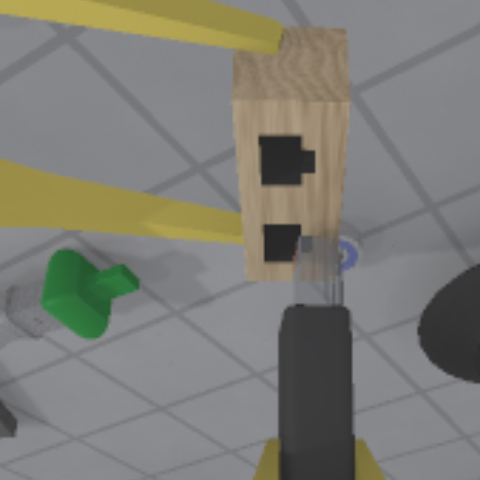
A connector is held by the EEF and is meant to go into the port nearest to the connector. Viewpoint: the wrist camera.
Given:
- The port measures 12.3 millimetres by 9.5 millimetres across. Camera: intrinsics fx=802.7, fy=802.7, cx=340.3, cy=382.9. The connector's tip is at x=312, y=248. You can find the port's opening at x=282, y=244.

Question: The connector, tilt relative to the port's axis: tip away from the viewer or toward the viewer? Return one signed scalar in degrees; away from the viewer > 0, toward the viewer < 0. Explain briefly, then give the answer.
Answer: If it were straight, the connector would be seen about 53° from end-on
It's seen about 65° from end-on
Its tail end leans 65 - 53 = 12° away from the viewer, so its tip points toward the viewer
So: -12
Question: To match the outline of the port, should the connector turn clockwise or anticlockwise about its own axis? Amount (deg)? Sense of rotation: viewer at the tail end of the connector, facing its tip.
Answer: 5° anticlockwise
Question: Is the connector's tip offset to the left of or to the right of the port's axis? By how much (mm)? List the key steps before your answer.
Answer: Tip at x=312, y=248, port at x=282, y=244
Gap along the axis ≈ 1.3 mm
Pushed straight in, it lands at x=312, y=243
Its miss has a component of 30.2 px to the right
Scale that way ≈ 5.03 px/mm
Offset = 30.2 / 5.03 = 6.0 mm
So: 6.0 mm right
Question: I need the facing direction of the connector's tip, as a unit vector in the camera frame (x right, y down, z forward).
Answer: [-0.02, -0.96, 0.27]
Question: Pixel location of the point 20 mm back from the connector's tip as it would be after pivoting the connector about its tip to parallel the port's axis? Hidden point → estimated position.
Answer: x=314, y=335
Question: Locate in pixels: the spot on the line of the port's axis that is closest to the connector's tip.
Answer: x=282, y=249
